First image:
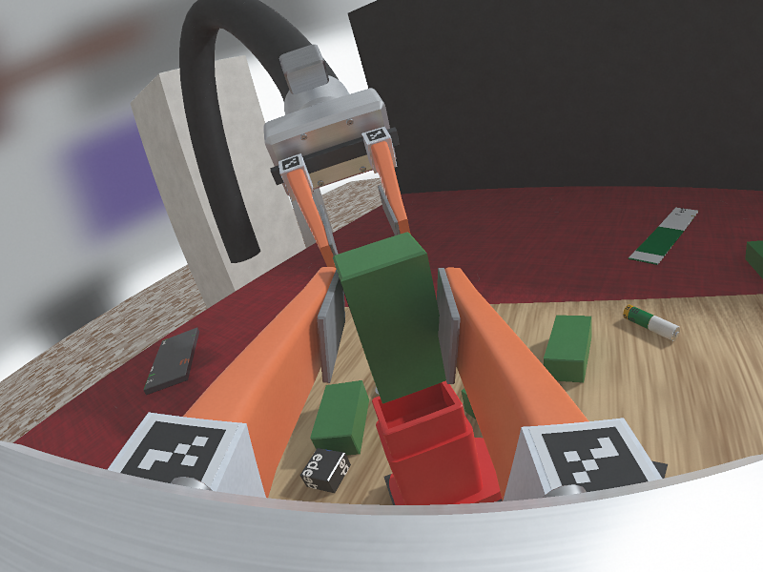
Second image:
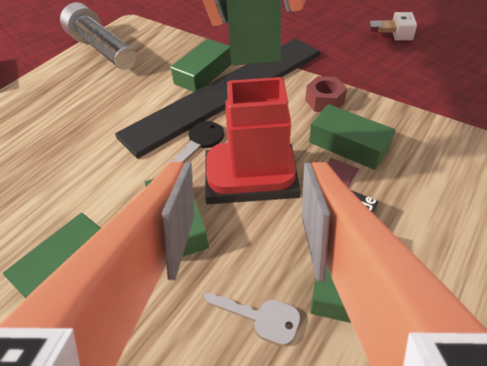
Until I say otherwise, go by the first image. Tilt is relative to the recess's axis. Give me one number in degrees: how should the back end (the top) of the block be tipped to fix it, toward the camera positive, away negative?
-6°
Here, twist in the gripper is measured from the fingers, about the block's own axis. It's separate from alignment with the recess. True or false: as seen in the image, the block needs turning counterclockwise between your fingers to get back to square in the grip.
False
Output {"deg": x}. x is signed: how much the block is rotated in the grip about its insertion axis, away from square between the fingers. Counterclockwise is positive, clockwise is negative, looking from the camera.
{"deg": 16}
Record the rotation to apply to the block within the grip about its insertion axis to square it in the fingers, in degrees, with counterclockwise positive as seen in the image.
-16°
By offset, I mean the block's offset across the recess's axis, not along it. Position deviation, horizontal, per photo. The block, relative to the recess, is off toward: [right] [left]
Right
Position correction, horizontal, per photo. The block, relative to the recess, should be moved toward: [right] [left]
Left
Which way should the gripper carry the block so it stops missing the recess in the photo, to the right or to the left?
It should carry it to the left.
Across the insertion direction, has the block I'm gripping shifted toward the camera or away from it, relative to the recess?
It has shifted toward the camera.
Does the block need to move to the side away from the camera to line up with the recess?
Yes
